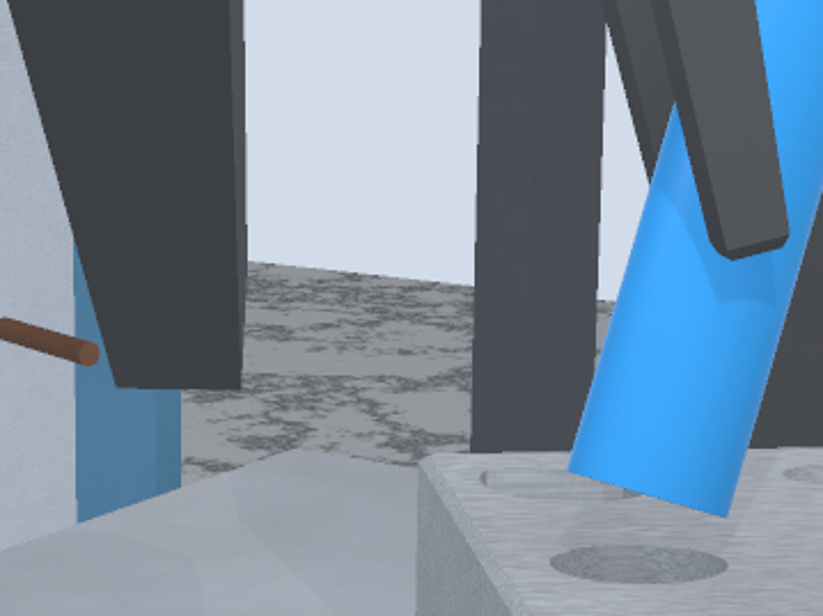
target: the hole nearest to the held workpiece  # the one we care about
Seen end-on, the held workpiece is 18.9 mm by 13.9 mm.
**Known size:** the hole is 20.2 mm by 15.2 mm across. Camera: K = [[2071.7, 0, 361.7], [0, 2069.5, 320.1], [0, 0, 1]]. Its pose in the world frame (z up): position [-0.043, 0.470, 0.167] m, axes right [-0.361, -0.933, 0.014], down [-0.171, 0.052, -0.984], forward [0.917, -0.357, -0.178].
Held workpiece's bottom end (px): (646, 494)
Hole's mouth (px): (638, 563)
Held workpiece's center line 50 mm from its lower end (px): (771, 68)
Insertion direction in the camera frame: [-0.01, 0.98, 0.18]
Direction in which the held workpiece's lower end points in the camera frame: [-0.29, 0.96, -0.05]
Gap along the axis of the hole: 7.9 mm
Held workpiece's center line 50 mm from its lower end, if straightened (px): (664, 43)
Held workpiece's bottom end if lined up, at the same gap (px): (641, 495)
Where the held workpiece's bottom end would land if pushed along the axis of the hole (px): (644, 563)

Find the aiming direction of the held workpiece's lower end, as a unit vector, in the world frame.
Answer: [-0.10, 0.33, -0.94]

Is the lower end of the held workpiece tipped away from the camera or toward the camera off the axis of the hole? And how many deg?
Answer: Toward, 15°

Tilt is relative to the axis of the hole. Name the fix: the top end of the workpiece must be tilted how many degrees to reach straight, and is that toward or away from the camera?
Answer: 15 degrees toward the camera

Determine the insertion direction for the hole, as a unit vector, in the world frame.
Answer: [0.00, 0.00, -1.00]

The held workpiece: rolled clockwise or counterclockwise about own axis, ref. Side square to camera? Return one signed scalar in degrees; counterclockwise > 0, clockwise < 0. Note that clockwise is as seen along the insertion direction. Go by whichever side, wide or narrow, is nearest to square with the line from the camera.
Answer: 17

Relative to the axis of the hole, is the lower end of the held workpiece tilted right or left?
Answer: Left

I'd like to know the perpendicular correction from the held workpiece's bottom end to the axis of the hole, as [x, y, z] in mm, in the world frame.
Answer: [0.1, 0.6, 0.0]
